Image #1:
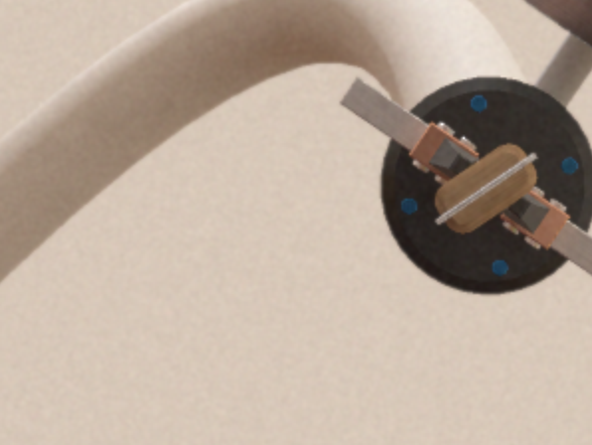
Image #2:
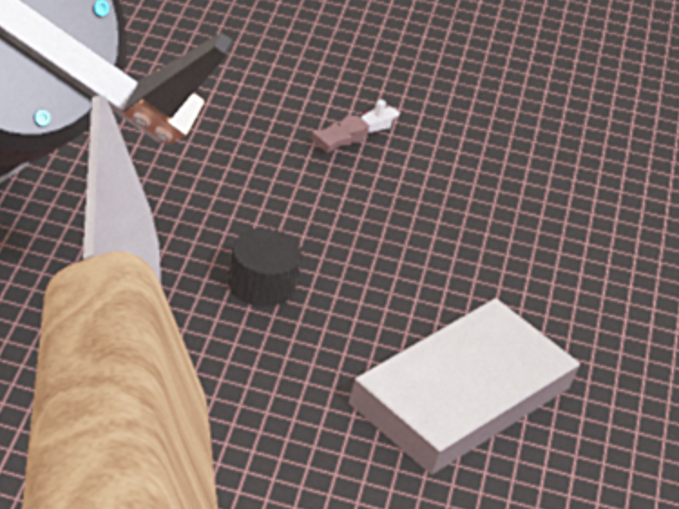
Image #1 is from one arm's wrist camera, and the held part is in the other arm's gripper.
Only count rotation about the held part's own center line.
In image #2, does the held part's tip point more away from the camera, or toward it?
away

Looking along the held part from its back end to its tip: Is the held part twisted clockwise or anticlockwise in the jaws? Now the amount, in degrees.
21.4° anticlockwise
